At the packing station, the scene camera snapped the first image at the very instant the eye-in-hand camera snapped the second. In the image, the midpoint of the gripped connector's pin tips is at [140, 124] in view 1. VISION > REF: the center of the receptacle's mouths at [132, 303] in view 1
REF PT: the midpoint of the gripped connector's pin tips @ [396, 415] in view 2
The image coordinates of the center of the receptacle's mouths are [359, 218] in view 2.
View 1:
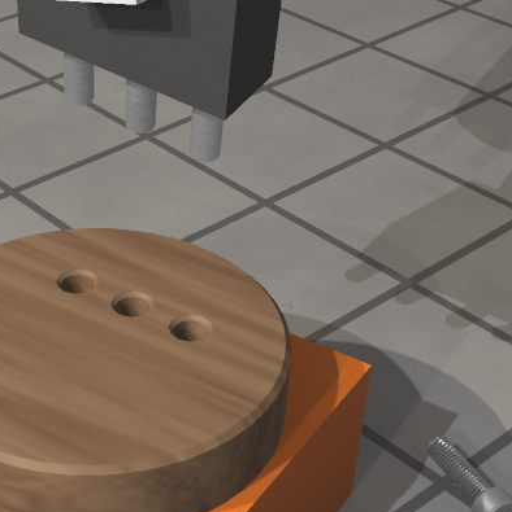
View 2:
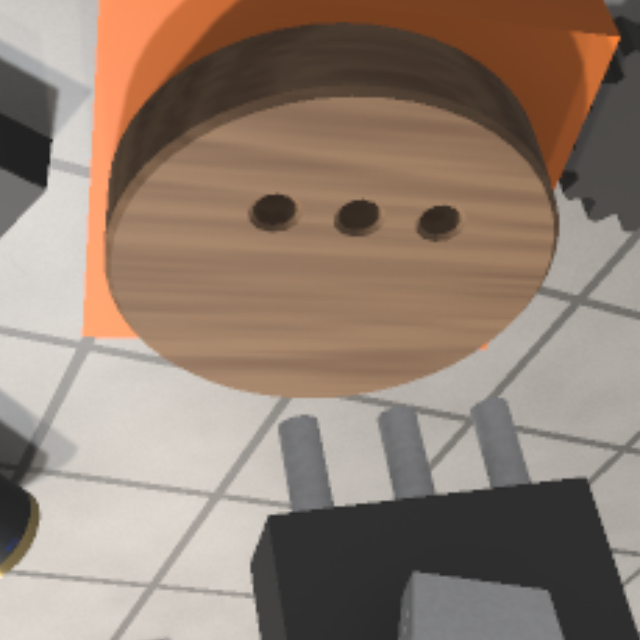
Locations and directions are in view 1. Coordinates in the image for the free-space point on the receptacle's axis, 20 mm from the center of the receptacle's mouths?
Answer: [133, 206]
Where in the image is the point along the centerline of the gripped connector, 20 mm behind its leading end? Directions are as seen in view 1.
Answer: [144, 14]
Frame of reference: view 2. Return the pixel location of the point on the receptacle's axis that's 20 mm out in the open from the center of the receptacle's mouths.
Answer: [376, 328]
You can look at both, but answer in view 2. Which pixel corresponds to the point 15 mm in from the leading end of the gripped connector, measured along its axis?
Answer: [424, 535]
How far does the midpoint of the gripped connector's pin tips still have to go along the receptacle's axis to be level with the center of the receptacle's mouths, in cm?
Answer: 3.46 cm
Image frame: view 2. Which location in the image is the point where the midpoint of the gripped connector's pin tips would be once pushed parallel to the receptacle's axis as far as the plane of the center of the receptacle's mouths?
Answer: [364, 211]
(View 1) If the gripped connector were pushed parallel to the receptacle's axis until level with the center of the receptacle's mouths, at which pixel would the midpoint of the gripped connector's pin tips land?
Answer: [138, 300]
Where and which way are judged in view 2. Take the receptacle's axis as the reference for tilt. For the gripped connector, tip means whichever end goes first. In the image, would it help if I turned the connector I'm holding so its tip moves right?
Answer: Yes
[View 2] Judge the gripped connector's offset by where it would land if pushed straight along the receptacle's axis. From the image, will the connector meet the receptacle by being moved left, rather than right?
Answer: Yes
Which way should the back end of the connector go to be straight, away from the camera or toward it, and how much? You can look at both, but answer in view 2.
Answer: Toward the camera, 9.3 degrees.
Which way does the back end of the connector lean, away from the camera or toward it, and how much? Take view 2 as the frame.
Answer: Away from the camera, 9.3 degrees.
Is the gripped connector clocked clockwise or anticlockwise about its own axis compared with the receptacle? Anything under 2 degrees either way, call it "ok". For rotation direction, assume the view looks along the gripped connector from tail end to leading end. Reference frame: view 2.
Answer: ok
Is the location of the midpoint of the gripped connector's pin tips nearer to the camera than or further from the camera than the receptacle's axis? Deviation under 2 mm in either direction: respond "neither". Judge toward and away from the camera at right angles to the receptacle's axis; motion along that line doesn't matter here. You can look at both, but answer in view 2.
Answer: neither
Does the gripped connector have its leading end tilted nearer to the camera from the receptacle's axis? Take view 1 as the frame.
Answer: no
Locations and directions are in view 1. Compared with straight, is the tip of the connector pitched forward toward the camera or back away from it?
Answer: The tip is pitched back away from the camera.
